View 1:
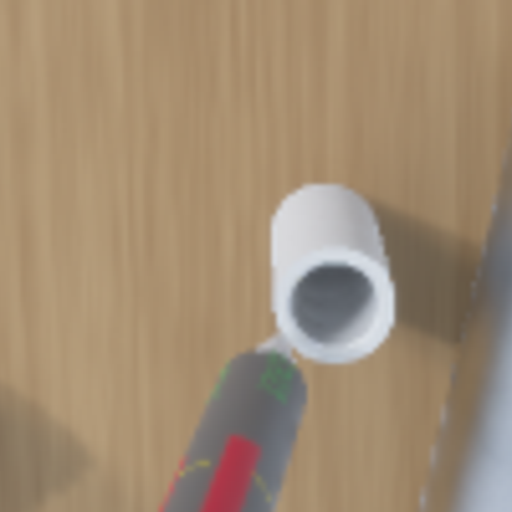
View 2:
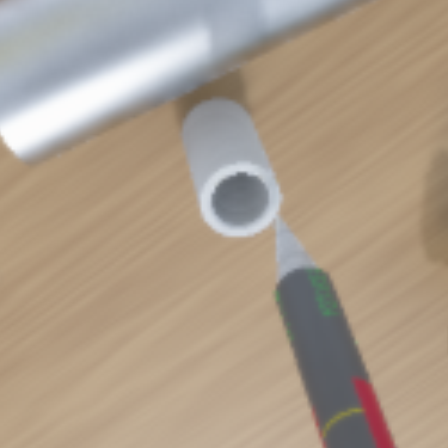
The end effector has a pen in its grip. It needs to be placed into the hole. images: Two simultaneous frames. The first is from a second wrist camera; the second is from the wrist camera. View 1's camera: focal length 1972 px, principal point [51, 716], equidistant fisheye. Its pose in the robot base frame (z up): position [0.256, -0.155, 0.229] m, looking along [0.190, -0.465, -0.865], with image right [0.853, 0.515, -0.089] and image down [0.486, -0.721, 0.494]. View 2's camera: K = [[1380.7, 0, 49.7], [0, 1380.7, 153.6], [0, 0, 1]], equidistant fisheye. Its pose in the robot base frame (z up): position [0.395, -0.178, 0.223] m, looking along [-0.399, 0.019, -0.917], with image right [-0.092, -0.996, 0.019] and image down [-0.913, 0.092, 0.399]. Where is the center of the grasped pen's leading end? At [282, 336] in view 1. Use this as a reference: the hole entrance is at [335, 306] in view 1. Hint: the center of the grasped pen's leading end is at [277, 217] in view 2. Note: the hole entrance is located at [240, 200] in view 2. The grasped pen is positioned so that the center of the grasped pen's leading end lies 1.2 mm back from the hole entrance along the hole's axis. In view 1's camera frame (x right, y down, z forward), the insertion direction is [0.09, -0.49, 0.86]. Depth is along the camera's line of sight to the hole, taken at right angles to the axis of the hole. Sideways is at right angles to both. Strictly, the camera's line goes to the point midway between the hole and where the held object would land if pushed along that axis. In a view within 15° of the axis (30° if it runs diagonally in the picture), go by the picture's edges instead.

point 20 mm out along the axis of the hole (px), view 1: [344, 368]
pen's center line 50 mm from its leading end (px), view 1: [221, 503]
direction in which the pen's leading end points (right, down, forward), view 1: [0.21, -0.45, 0.87]
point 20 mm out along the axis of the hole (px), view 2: [260, 259]
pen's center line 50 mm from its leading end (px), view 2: [352, 426]
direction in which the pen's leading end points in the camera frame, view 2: [-0.06, -0.50, 0.86]
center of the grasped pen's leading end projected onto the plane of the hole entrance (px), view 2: [276, 214]
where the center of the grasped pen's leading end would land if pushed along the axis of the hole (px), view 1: [282, 332]
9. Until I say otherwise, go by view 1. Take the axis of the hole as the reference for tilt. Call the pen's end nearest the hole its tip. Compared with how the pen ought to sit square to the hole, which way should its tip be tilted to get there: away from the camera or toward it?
Toward it
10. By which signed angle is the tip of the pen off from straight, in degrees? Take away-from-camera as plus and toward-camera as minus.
+3°
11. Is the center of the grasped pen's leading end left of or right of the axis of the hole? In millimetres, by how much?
left, 6 mm
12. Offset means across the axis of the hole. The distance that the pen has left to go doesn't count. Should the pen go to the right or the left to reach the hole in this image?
The right
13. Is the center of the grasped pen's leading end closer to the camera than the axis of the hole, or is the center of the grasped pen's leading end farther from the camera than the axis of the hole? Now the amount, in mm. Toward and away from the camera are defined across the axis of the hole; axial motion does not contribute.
farther, 2 mm
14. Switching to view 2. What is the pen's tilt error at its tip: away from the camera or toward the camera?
The tip is off by 7° toward the camera.
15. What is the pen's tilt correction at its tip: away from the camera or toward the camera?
The tip needs 7° away from the camera.
